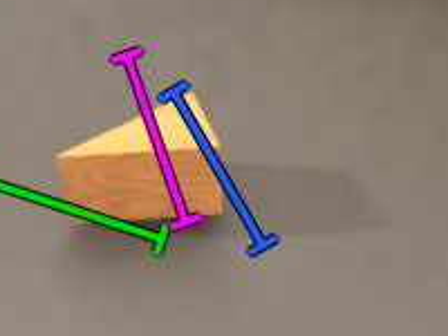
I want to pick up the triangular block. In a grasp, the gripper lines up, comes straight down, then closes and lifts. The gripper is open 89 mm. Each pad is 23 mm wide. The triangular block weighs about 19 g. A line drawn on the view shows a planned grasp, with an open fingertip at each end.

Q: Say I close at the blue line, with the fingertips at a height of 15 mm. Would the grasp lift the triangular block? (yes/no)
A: yes
